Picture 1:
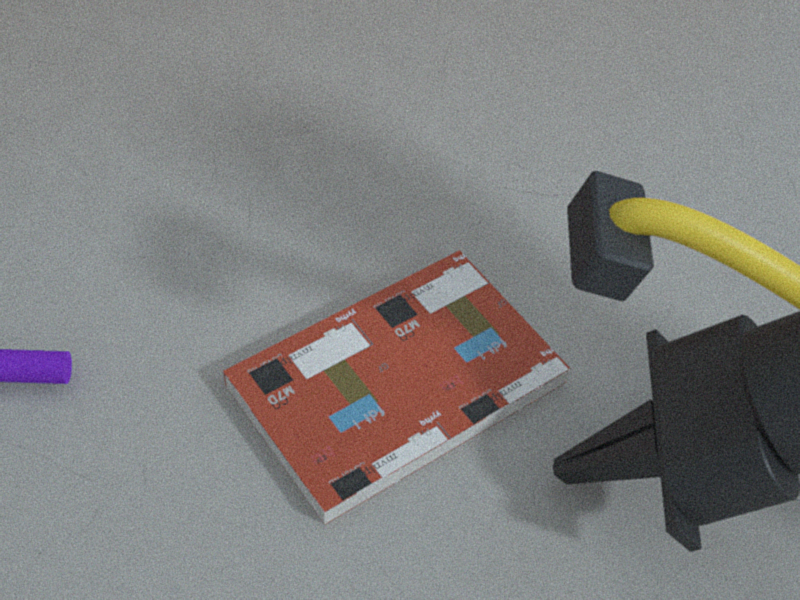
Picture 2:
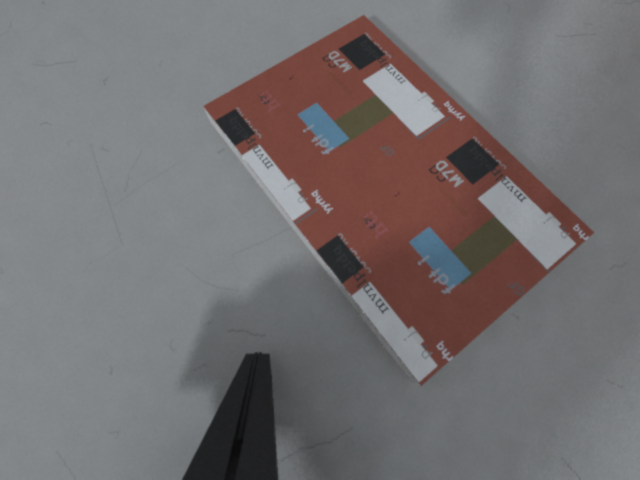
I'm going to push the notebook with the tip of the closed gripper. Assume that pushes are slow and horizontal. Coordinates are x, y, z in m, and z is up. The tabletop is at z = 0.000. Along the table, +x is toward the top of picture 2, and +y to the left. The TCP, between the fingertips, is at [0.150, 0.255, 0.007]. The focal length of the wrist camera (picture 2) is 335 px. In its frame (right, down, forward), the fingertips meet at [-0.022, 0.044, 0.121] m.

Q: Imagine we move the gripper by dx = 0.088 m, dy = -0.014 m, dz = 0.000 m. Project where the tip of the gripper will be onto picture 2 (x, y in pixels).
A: [302, 149]

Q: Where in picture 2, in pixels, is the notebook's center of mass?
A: [384, 172]

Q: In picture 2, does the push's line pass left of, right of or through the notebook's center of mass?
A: Left of it

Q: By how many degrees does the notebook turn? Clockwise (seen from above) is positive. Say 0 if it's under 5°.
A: 20
